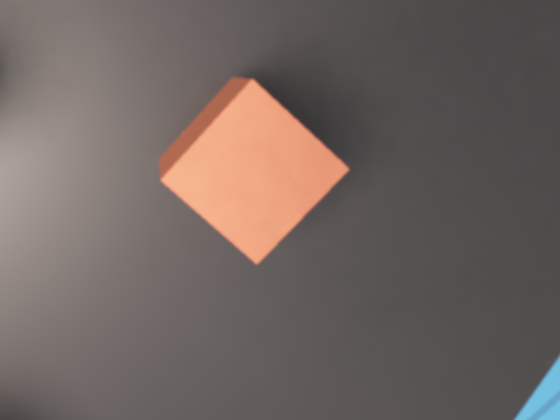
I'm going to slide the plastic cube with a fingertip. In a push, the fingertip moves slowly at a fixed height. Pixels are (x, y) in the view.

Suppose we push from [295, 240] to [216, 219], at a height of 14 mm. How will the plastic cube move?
It slides, and turns clockwise by about 35° (seen from above).
